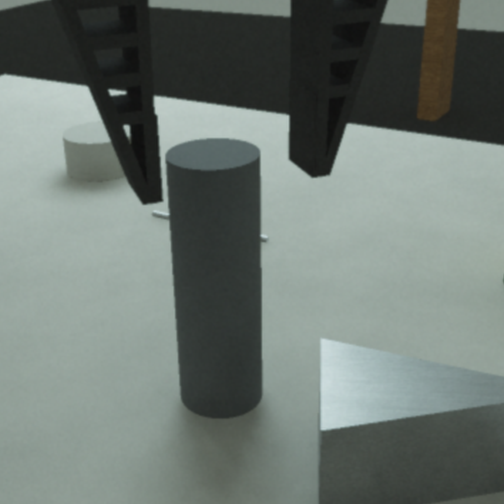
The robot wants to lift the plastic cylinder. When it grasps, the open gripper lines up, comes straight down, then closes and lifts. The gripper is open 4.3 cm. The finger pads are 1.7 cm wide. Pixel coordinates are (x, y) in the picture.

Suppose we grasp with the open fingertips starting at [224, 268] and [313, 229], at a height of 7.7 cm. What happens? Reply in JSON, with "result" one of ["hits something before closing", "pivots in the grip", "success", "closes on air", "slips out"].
{"result": "closes on air"}
